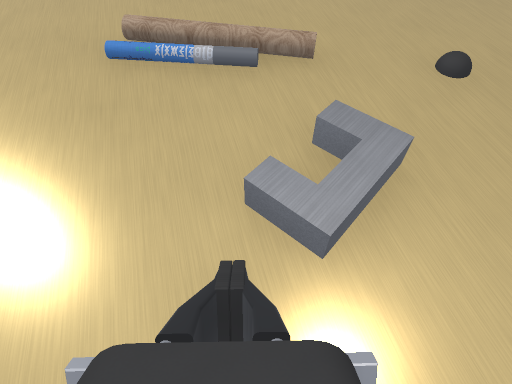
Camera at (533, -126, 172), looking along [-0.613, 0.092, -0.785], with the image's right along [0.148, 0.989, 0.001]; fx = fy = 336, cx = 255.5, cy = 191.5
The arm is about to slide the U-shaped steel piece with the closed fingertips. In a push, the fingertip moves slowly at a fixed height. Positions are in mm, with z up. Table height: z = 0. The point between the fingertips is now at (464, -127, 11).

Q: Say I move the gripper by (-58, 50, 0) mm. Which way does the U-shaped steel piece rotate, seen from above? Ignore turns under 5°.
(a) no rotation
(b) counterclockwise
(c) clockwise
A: c

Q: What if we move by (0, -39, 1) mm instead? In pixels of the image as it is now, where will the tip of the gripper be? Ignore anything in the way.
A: (153, 294)
